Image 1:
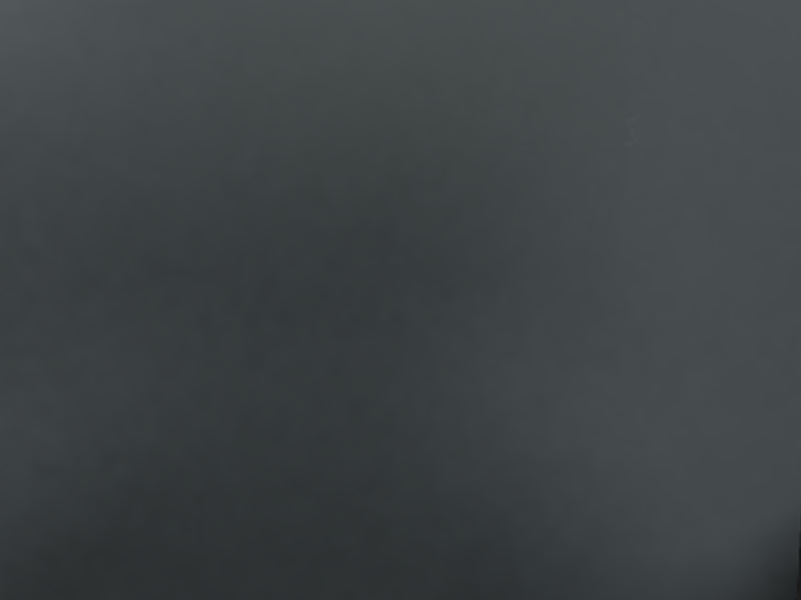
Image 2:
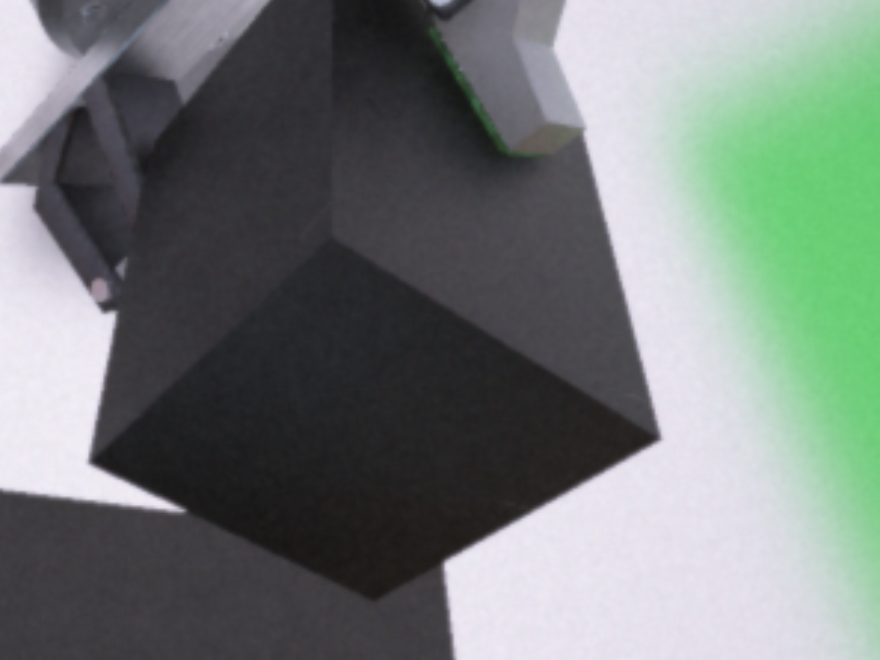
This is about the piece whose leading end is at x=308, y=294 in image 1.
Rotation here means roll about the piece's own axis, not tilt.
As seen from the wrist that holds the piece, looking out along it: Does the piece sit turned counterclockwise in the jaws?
no
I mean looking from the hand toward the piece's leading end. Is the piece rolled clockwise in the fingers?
yes
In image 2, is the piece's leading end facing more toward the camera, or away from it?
toward
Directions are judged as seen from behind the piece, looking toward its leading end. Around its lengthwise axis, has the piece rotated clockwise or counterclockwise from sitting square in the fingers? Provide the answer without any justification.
clockwise
